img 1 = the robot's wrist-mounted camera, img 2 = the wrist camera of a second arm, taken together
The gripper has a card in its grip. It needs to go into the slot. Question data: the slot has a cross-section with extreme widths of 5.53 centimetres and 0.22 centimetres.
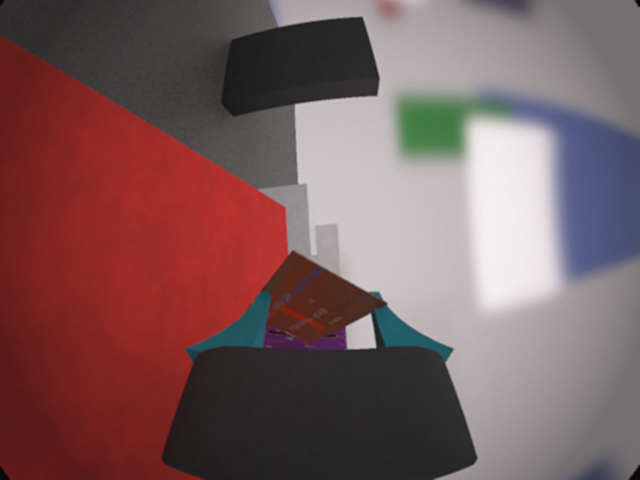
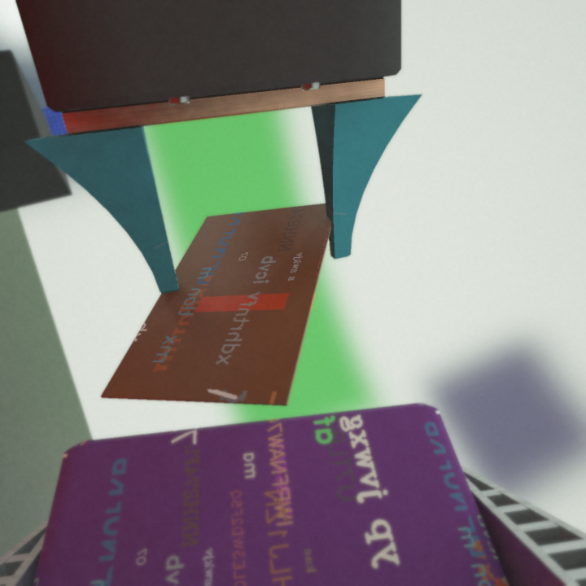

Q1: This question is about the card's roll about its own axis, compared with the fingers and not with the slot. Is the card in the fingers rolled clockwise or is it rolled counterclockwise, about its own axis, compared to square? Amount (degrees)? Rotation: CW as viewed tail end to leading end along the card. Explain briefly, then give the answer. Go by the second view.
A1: Across its leading end, its midline runs from (104, 397) to (281, 405)
Square in the fingers, that would run from (93, 383) to (285, 420)
So it's rolled about 16° clockwise
So: Clockwise, 16°
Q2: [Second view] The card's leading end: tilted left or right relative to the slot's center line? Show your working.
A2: Leading end at (186, 401)
50 mm back along its center line: (242, 271)
If it were straight, that would be at (191, 268)
The difference has a component of 50.9 px right
At about 3.06 px/mm, that's 50.9 / 3.06 = 16.6 mm
Its tail end leans asin(16.6 / 50) = 19° that way, so its leading end points left
So: Left
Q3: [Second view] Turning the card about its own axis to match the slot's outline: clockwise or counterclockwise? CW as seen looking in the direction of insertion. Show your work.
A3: Across its leading end, its midline runs from (104, 397) to (281, 405)
Matched to the slot, that would run from (93, 382) to (285, 421)
So it's rolled about 16° clockwise
So: Counterclockwise
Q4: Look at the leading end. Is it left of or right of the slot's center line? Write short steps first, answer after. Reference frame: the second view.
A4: Leading end at (186, 401), slot at (270, 456)
Gap along the axis ≈ 16.1 mm
Pushed straight in, it lands at (184, 463)
Its miss has a component of 86.3 px left
Scale that way ≈ 4.37 px/mm
Offset = 86.3 / 4.37 = 19.7 mm
So: Left
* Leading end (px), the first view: (277, 329)
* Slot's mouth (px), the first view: (302, 334)
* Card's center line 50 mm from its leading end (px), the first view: (308, 306)
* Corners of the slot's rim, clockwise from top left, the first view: (267, 330), (335, 334), (335, 337), (267, 332)
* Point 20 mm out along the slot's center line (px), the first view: (304, 327)
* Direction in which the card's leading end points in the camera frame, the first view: [-0.49, 0.56, 0.67]
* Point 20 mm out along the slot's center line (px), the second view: (262, 384)
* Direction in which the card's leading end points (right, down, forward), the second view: [-0.21, 0.69, -0.69]
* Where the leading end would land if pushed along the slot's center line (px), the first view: (277, 334)
